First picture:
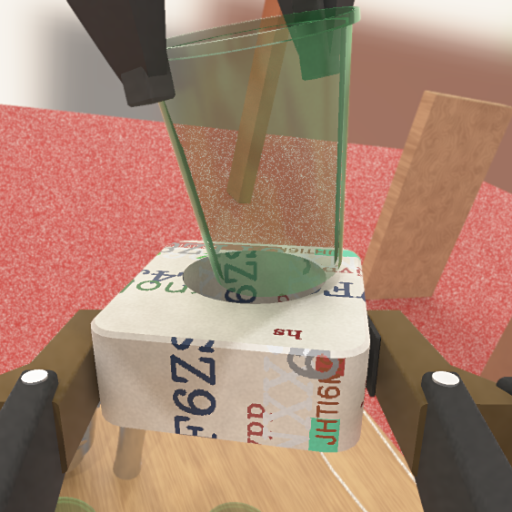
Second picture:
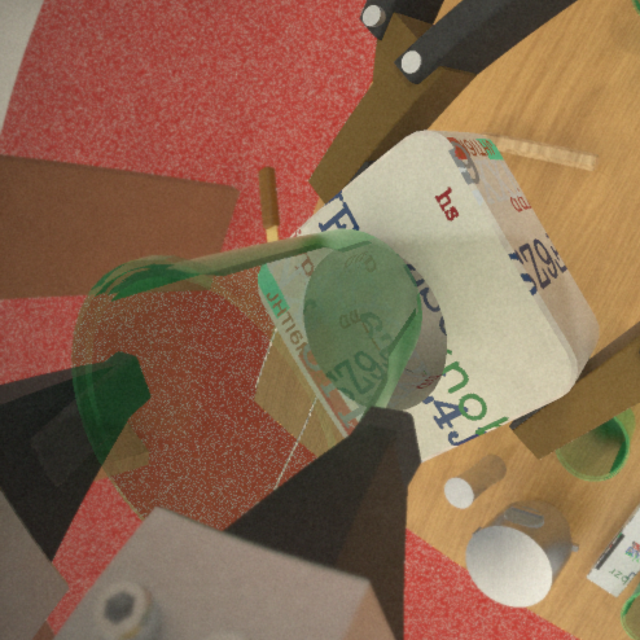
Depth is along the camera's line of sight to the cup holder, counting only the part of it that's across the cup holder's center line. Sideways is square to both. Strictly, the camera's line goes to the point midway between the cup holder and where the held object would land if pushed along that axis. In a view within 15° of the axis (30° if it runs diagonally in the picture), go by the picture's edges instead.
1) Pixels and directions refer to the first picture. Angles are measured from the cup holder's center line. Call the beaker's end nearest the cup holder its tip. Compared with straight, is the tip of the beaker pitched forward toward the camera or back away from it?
The tip is pitched back away from the camera.

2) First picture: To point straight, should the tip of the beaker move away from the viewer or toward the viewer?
toward

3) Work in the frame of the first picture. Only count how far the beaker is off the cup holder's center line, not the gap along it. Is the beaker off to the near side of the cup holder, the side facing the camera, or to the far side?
near

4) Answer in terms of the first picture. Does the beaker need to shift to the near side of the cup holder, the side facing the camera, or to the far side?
far

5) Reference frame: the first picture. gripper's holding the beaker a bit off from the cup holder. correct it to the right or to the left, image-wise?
to the left

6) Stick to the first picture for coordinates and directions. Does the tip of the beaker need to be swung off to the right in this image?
No.
